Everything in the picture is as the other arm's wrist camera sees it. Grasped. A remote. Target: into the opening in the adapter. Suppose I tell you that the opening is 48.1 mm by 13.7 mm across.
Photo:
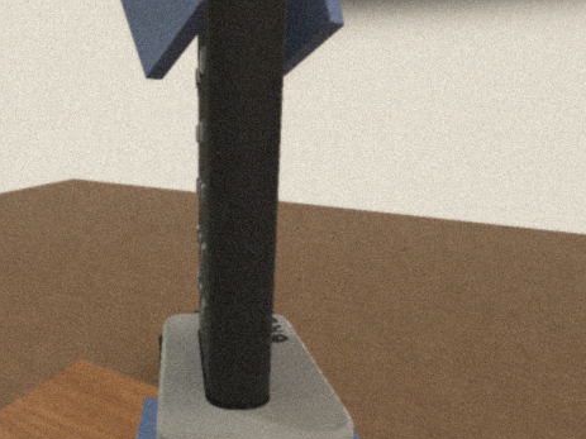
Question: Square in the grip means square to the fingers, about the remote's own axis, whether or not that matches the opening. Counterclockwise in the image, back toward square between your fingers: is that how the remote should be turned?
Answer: Yes
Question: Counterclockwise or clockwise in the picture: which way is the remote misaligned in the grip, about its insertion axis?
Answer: clockwise
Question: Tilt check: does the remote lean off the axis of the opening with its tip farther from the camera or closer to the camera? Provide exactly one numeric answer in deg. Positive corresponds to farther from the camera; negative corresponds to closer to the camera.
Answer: 0
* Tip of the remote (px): (229, 358)
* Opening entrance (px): (228, 358)
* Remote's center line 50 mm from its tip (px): (232, 146)
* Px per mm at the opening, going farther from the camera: 1.7
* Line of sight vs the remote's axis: 65°
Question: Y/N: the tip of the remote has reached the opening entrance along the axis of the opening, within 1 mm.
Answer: Yes
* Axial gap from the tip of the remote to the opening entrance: 0.0 cm
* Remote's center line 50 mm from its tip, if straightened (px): (231, 146)
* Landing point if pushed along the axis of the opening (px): (229, 358)
